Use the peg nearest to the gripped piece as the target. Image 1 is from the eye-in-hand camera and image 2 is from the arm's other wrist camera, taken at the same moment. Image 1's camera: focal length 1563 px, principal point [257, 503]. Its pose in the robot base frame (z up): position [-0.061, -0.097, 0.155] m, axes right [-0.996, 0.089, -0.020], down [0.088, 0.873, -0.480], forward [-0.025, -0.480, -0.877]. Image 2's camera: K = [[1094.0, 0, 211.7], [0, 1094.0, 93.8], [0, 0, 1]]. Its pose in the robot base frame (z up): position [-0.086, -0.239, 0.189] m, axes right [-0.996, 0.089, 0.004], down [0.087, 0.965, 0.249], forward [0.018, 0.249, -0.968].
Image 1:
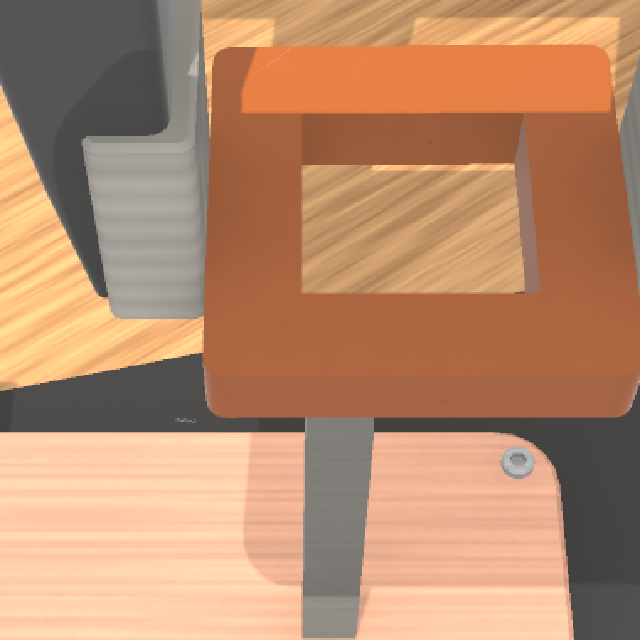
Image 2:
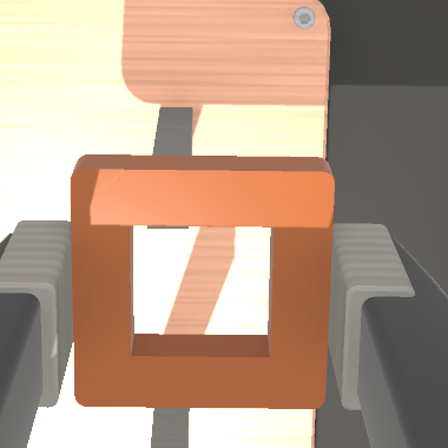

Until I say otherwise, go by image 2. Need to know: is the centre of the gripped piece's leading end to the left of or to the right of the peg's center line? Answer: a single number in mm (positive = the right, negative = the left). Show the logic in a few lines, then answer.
Leading end at [201, 272], peg at [167, 209]
Gap along the axis ≈ 24.4 mm
Pushed straight on, it lands at [202, 210]
Its miss has a component of 34.5 px to the right
Scale that way ≈ 6.31 px/mm
Offset = 34.5 / 6.31 = 5.5 mm
So: 5.5
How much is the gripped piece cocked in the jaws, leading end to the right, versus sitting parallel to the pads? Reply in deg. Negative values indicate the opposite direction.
0
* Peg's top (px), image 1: [339, 403]
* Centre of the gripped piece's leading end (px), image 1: [411, 249]
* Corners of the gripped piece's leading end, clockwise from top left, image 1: [216, 99], [594, 97], [633, 419], [206, 419]
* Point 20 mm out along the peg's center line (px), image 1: [345, 280]
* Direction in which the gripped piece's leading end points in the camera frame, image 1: [0.02, 0.48, 0.88]
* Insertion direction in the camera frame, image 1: [0.02, 0.48, 0.88]
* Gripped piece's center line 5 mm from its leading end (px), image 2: [201, 288]
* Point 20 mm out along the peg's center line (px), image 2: [162, 259]
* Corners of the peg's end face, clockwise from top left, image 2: [146, 189], [189, 189], [188, 229], [146, 229]
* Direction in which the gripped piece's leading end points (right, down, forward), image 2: [0.00, -0.25, 0.97]
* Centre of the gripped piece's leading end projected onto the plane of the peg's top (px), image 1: [395, 403]
